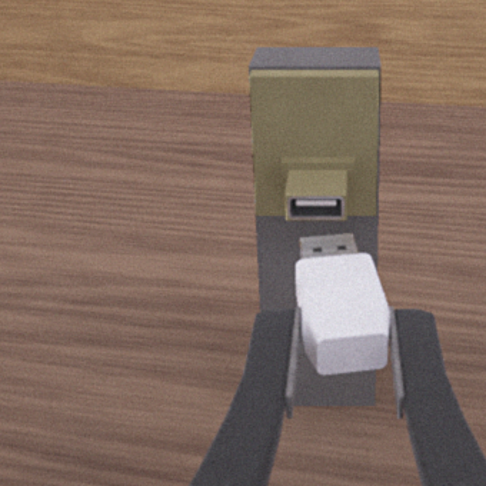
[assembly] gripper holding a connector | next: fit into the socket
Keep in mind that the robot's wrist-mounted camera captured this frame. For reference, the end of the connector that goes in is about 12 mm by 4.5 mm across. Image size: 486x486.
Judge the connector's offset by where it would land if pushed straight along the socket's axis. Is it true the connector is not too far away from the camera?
No
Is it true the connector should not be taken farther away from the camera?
Yes
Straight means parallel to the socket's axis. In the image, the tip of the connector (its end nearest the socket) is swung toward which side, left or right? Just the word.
left
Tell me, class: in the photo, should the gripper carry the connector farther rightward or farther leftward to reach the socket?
It should carry it farther leftward.
